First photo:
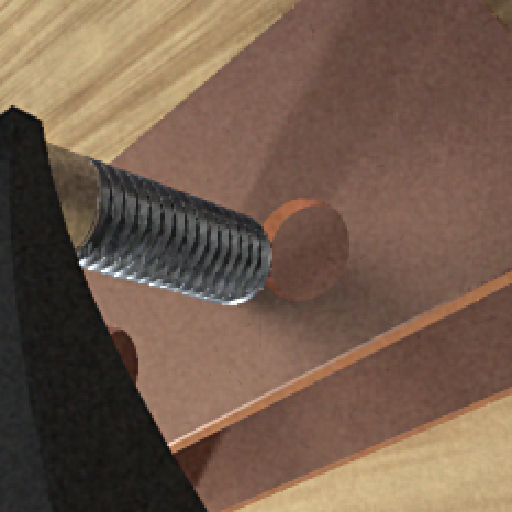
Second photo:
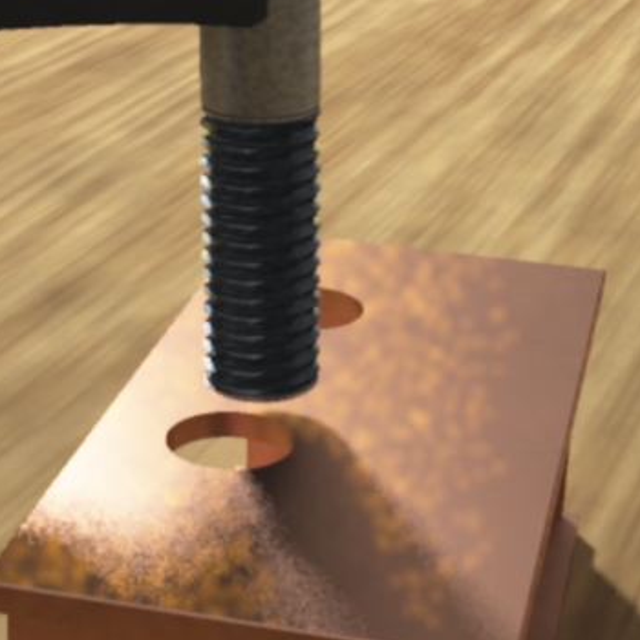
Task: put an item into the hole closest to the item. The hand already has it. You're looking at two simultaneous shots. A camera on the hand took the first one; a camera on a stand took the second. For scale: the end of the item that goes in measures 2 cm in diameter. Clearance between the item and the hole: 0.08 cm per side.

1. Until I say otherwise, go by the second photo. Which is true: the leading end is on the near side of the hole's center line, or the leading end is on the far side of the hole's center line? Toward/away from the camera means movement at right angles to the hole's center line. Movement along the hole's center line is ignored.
Far side
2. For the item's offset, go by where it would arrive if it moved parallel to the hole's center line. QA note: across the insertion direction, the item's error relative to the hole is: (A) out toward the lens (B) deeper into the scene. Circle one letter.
B
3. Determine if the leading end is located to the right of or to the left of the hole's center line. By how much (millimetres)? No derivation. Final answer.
Right, 5.2 mm
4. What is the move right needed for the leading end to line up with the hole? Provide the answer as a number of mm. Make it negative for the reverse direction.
-5.2
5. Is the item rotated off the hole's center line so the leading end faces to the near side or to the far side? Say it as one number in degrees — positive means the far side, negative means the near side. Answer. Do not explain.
-2
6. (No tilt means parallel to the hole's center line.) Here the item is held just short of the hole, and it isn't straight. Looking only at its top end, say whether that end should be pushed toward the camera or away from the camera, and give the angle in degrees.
Toward the camera, 2°
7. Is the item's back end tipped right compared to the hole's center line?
No
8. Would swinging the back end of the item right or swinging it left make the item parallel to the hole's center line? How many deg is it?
Right, 2°
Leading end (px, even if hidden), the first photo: (235, 259)
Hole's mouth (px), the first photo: (299, 248)
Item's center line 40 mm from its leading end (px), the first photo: (98, 217)
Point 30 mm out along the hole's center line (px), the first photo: (206, 207)
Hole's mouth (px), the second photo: (229, 439)
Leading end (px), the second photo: (262, 381)
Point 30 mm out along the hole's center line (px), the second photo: (233, 272)
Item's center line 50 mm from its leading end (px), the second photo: (260, 96)
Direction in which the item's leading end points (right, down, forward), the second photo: [0.00, 0.93, 0.37]
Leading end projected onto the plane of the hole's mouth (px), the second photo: (261, 412)
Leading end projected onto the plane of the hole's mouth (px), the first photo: (251, 266)
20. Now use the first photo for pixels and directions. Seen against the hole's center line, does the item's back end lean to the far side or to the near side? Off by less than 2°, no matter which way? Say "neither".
neither
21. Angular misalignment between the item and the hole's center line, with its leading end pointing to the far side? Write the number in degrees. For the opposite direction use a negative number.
+1
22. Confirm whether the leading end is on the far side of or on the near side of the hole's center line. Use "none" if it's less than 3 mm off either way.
Far side
